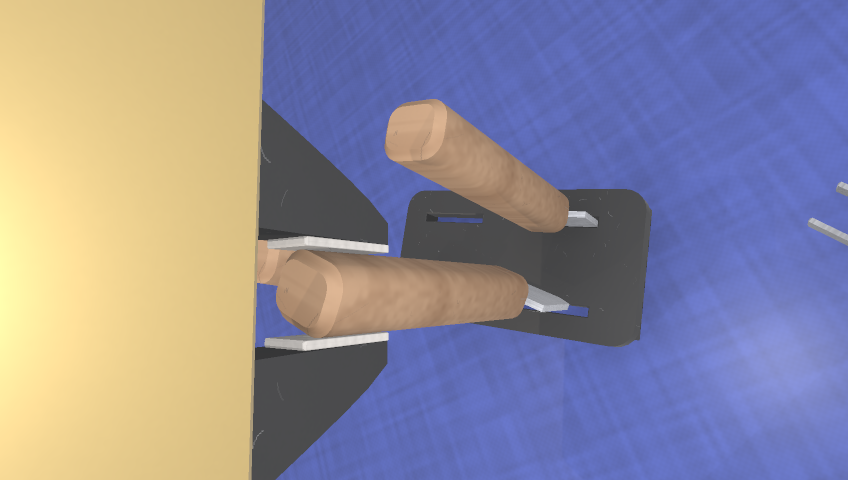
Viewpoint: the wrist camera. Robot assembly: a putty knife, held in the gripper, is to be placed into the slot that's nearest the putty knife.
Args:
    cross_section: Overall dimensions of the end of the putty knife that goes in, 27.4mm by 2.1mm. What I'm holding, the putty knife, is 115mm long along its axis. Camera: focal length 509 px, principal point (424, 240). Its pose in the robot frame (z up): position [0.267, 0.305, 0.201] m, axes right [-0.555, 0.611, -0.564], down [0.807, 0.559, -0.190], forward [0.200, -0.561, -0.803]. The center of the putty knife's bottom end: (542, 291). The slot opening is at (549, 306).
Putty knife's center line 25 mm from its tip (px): (512, 291)
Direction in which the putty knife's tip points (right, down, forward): [0.58, 0.08, 0.81]
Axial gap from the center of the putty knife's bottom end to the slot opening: 4 mm
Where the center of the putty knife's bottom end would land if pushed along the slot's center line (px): (545, 292)
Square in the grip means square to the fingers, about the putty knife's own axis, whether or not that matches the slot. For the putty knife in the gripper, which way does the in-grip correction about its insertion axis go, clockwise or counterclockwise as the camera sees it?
counterclockwise
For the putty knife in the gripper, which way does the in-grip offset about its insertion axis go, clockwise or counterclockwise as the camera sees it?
clockwise
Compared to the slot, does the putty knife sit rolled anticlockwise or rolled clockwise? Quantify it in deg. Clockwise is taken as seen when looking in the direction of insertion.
16° clockwise
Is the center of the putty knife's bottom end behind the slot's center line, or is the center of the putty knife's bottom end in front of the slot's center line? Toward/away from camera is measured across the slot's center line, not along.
Behind
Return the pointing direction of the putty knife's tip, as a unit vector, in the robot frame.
[-0.09, -0.06, -0.99]
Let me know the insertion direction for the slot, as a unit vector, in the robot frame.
[0.00, 0.00, -1.00]
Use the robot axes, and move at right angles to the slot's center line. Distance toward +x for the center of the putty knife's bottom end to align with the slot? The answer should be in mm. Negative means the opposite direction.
3
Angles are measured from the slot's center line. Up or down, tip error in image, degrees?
Up 6°
